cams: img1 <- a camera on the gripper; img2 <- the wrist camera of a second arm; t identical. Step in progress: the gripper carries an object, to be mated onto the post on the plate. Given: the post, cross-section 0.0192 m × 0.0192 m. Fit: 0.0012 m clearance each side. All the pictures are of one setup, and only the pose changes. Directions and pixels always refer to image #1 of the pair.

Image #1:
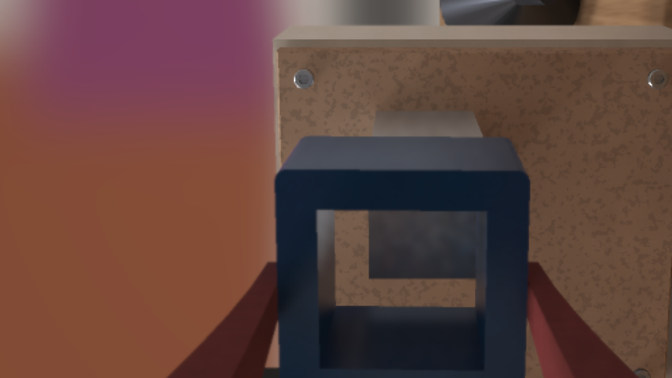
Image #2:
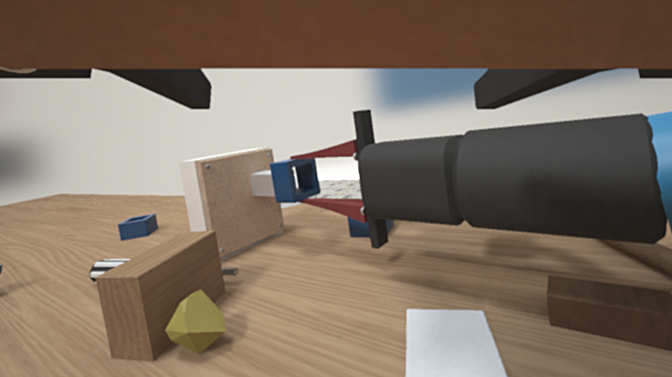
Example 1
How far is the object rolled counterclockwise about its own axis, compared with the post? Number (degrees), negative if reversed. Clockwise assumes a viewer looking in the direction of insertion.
0.0
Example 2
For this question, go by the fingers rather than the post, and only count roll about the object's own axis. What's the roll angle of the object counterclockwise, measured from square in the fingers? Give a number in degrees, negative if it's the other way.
0.0
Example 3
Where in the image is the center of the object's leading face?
(405, 239)
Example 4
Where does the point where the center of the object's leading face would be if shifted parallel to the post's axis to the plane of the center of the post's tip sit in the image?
(405, 233)

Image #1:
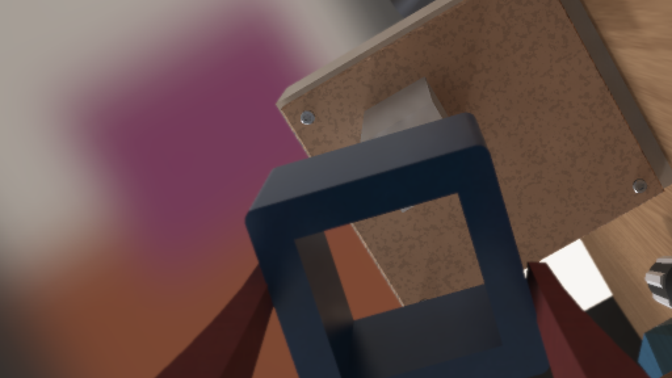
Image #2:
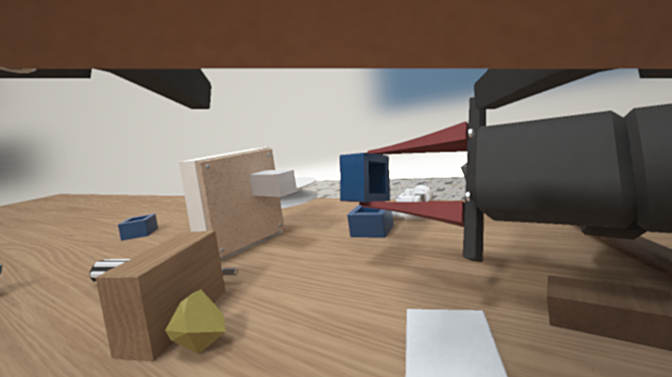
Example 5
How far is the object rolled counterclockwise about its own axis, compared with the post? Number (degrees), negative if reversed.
-13.7
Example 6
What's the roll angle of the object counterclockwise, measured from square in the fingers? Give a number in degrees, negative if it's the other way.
16.6
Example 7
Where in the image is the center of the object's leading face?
(400, 238)
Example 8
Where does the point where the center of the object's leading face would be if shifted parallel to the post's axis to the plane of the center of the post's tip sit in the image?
(395, 141)

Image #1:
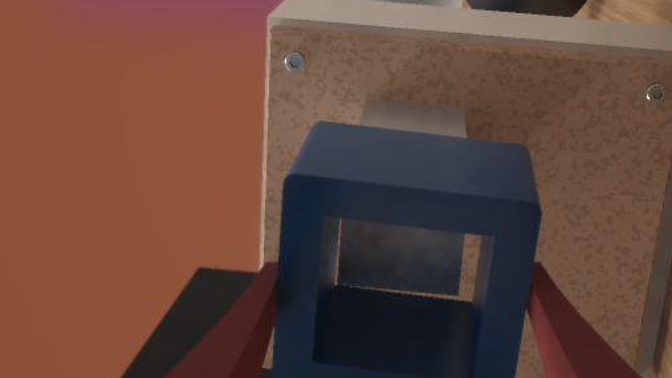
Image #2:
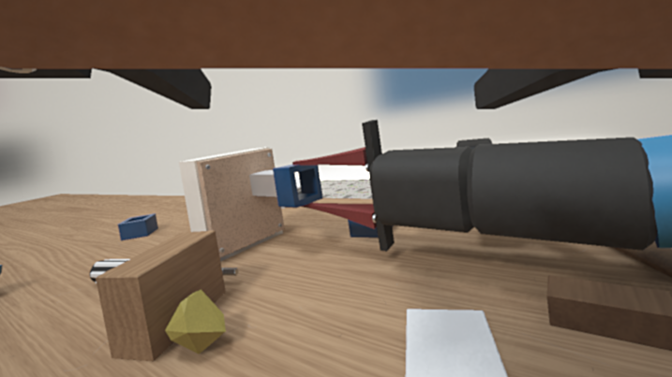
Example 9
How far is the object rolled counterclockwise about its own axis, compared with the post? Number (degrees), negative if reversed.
-1.3
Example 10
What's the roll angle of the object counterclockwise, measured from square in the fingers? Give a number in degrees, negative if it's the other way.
-5.7
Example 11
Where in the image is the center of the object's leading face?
(410, 231)
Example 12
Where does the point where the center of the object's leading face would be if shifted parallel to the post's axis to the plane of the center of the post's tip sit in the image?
(410, 227)

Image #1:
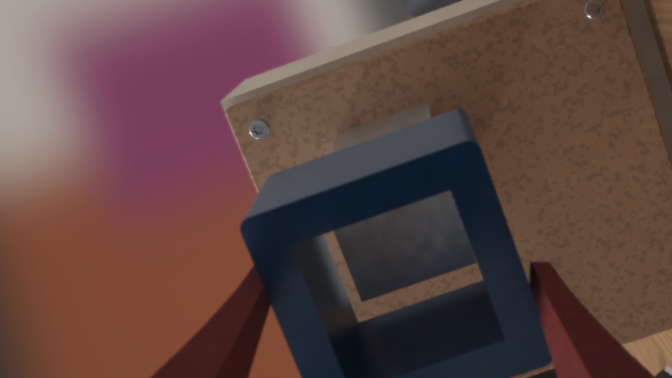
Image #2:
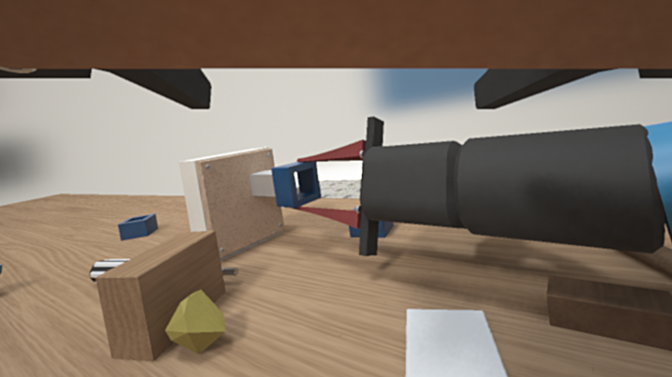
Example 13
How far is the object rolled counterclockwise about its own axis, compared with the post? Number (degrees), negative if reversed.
0.0
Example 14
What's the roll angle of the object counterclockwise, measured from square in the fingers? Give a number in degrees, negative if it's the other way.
20.0
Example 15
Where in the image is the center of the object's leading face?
(399, 238)
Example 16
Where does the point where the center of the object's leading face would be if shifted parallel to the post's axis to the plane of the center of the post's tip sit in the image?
(399, 233)

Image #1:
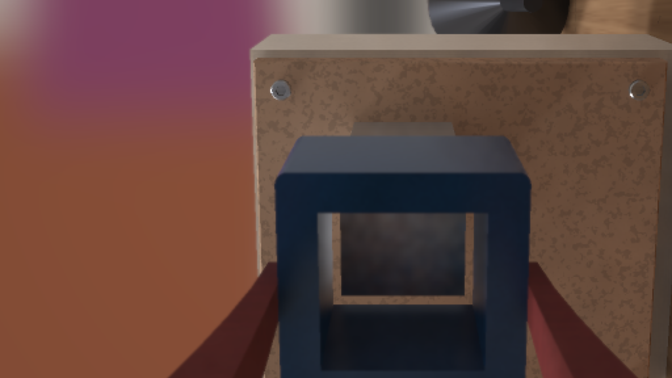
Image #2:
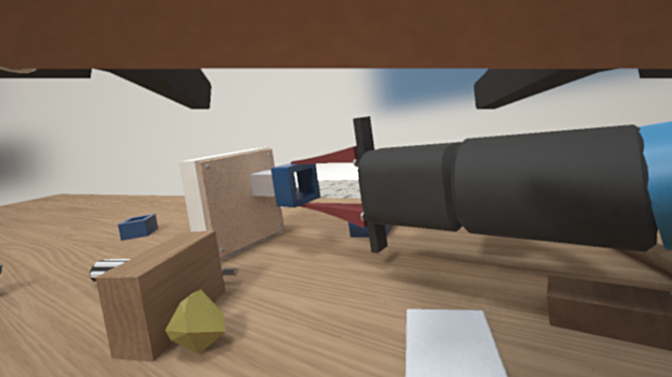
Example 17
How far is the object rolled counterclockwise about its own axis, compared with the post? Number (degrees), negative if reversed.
0.0
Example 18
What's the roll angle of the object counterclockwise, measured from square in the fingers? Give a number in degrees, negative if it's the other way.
0.0
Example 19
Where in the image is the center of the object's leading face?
(402, 238)
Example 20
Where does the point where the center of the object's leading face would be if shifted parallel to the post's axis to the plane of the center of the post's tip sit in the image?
(402, 237)
